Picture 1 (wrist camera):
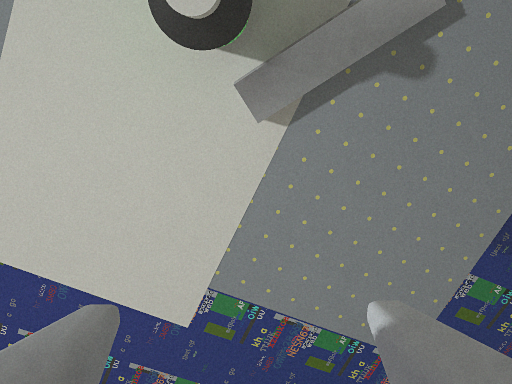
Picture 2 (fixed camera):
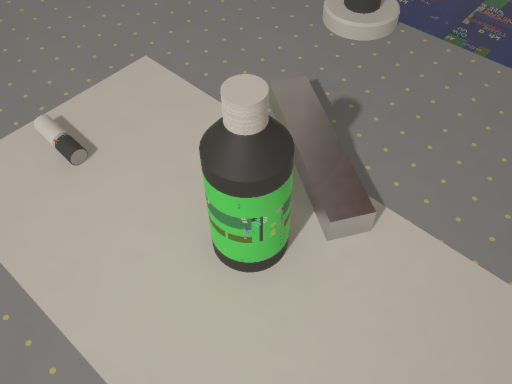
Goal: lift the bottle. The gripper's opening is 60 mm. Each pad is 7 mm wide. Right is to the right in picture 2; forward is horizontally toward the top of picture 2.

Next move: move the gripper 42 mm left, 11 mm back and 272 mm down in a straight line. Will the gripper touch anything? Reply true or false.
true
